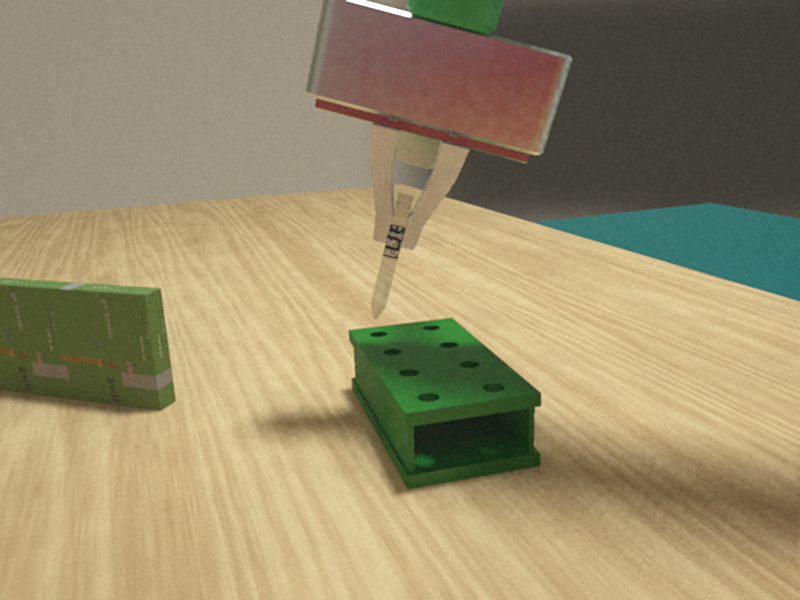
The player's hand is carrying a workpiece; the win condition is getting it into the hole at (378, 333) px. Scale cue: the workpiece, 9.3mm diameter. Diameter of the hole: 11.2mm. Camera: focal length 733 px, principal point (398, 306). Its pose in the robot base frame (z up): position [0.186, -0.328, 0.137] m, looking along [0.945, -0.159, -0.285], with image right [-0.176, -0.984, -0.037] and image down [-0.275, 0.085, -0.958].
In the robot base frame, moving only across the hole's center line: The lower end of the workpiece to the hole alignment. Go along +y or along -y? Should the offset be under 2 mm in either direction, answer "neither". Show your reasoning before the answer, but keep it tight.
Move right ≈ 1.9 mm, along [-0.13, -0.99, 0.00]
Move to the far side ≈ 27.0 mm, along [0.99, -0.13, 0.00]
y: 1.9 × -0.99 + 27.0 × -0.13 = -5.4 mm
So: -y
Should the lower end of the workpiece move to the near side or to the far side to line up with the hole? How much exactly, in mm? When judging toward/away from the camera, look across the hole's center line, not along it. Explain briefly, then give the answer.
Leading end at (374, 318), hole at (378, 333)
Gap along the axis ≈ 19.1 mm
Pushed straight in, it lands at (376, 348)
Its miss has a component of 14.2 px to the near side
Scale that way ≈ 0.53 px/mm
Offset = 14.2 / 0.53 = 26.8 mm
So: far side, 26.8 mm
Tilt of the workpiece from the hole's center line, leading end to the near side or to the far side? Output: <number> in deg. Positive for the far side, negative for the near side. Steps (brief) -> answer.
If it were straight, the workpiece would be seen about 73° from end-on
It's seen about 80° from end-on
Its upper end leans 80 - 73 = 7° to the far side, so its leading end points to the near side
So: -7
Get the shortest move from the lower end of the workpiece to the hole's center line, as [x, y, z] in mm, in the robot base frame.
[26.5, -5.5, 0.0]
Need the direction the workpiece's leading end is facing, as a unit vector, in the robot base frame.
[-0.07, 0.30, -0.95]
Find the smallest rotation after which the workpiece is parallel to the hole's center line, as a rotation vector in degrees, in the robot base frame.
[-17, -4, 0]
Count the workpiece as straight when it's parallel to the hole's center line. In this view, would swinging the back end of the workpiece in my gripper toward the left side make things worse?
No
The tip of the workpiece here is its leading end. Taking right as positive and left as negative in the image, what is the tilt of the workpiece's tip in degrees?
-17°
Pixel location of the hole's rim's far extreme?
(378, 331)
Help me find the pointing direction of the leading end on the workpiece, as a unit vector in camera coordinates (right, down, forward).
[-0.25, 0.96, 0.16]
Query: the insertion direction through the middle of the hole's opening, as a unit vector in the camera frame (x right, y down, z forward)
[0.04, 0.96, 0.29]
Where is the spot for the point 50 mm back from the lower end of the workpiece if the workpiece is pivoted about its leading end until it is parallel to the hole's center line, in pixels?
(370, 236)
